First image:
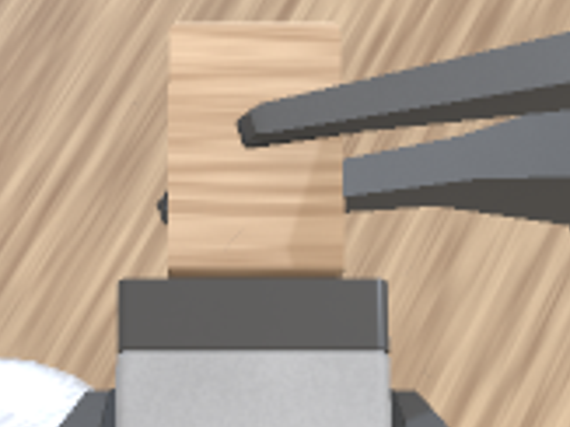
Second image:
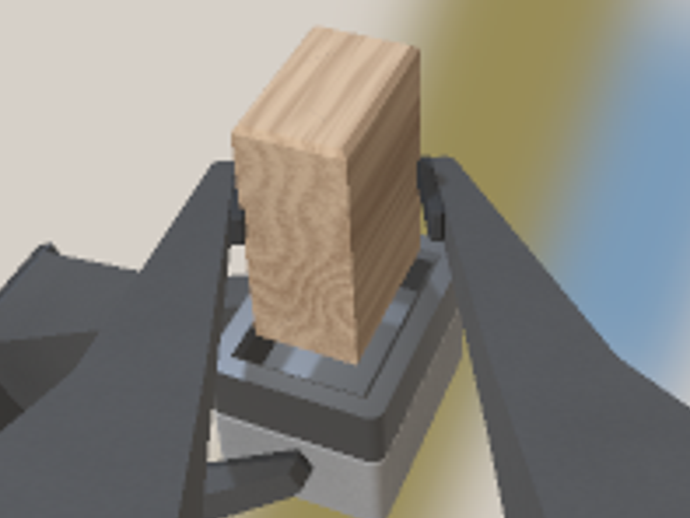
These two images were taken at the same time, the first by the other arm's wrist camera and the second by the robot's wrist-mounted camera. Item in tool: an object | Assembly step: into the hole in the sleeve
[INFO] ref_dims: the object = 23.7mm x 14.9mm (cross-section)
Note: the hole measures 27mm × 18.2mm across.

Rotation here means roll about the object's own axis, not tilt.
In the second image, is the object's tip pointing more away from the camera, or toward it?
Away

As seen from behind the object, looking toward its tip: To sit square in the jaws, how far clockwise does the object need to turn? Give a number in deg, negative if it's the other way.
-25

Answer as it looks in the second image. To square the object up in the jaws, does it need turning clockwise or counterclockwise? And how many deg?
Counterclockwise, 25°

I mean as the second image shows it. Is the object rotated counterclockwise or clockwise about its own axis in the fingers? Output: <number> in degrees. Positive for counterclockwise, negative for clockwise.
-25
